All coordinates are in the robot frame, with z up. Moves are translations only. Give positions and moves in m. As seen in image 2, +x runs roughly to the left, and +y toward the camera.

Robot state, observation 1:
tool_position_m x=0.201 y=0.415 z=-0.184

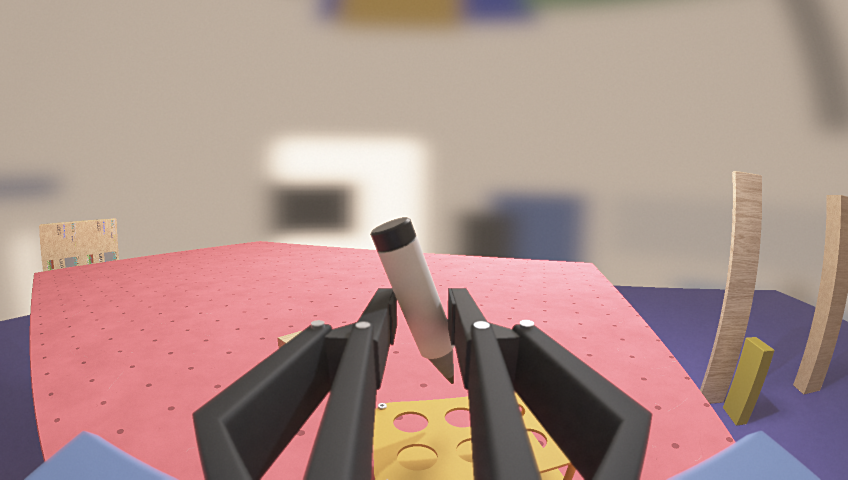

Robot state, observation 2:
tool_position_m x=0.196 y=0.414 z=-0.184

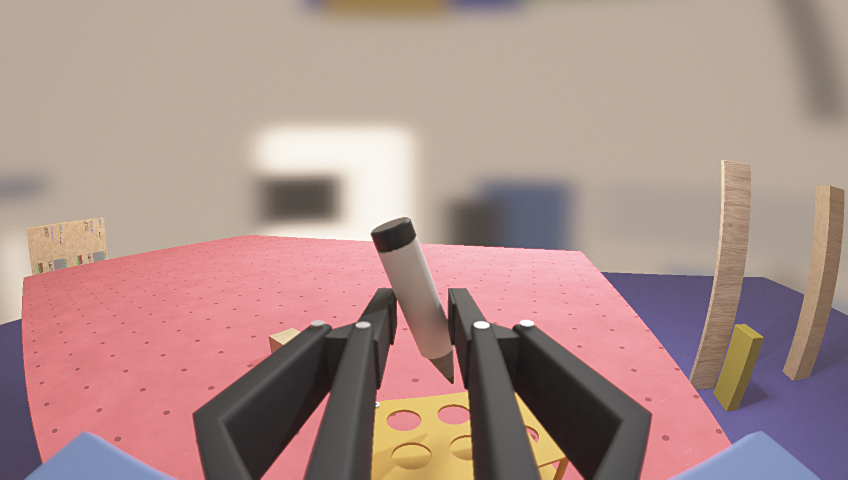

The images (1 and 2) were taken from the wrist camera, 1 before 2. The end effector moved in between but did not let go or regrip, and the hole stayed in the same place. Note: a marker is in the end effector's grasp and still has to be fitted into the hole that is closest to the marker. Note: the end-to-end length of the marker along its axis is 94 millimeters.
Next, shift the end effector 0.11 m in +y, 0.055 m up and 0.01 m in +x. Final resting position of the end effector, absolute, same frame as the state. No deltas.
x=0.206 y=0.524 z=-0.129
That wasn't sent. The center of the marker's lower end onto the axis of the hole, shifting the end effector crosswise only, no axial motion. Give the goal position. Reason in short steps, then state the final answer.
Now at x=0.196 y=0.414 z=-0.184
Move by x=-0.002 y=0.001 z=0.000
x: 0.196 - 0.002 = 0.194
y: 0.414 + 0.001 = 0.415
z: -0.184 + 0.000 = -0.184
Final answer: x=0.194 y=0.415 z=-0.184
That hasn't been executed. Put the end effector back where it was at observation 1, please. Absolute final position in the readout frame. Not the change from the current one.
x=0.201 y=0.415 z=-0.184
